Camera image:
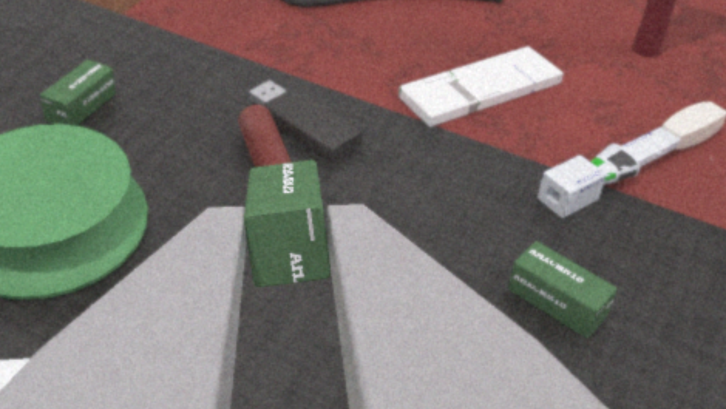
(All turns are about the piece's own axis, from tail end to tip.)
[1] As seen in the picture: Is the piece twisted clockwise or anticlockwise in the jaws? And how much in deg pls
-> Anticlockwise, 7°
